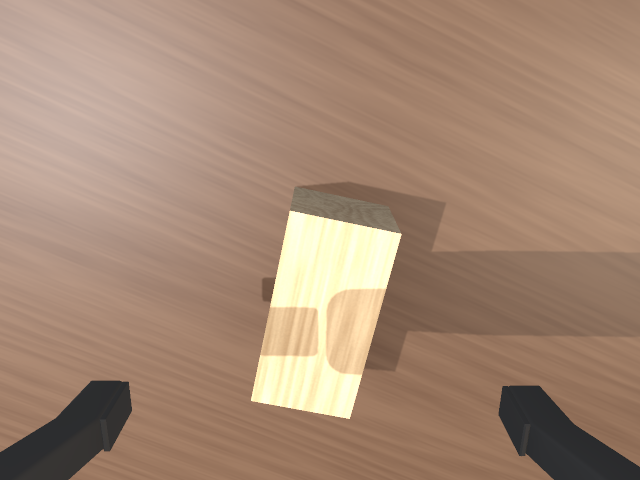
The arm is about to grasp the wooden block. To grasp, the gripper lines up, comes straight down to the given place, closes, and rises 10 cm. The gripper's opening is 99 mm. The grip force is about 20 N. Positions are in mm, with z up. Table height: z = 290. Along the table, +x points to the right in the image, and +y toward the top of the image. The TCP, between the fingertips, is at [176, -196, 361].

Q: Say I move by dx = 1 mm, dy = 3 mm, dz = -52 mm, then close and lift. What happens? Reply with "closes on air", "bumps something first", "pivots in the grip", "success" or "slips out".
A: success

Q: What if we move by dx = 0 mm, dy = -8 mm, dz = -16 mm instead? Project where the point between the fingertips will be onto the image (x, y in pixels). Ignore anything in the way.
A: [316, 389]
